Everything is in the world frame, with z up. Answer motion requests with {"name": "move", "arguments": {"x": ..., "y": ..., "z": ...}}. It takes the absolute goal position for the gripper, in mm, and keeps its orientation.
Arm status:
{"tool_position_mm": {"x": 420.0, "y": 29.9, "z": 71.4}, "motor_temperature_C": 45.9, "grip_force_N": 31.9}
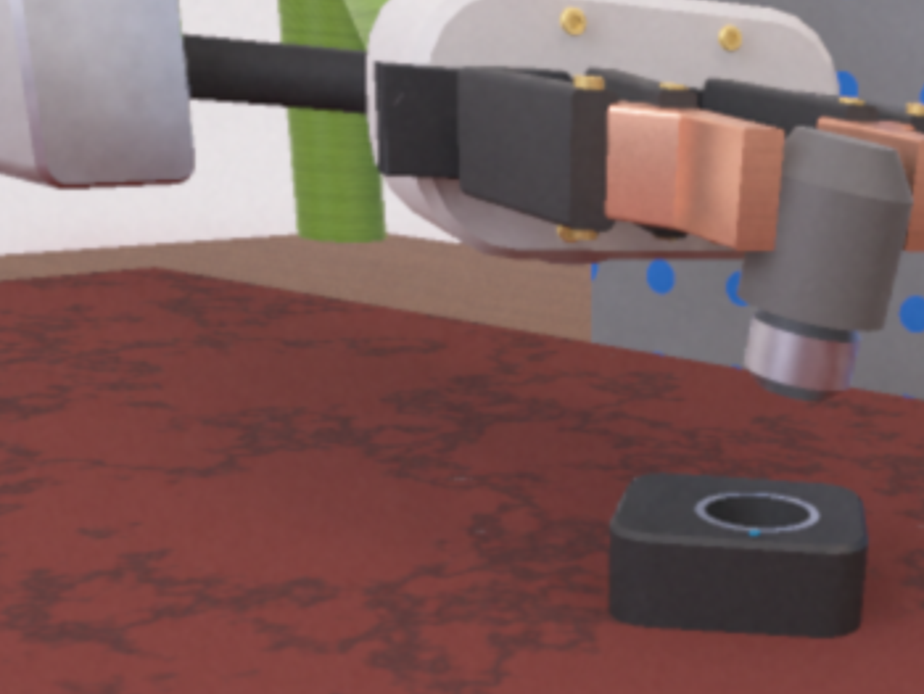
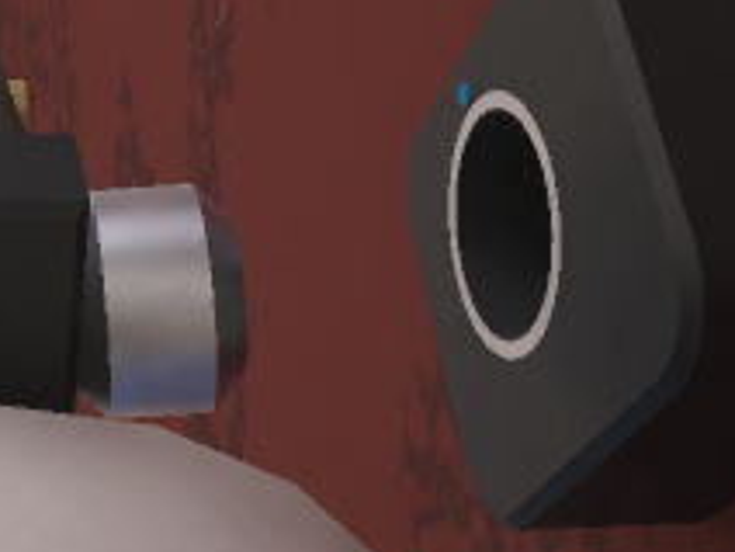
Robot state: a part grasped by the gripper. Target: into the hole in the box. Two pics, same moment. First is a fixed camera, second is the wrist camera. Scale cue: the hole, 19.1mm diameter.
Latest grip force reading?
31.9 N
